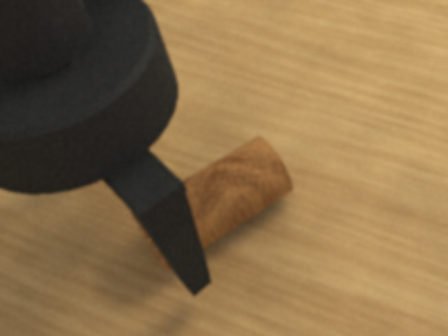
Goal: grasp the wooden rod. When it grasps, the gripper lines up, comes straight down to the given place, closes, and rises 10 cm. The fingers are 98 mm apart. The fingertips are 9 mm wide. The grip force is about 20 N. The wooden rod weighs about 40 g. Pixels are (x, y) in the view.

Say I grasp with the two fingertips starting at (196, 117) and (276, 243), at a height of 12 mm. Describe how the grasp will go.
It's held firmly, and lifts cleanly.
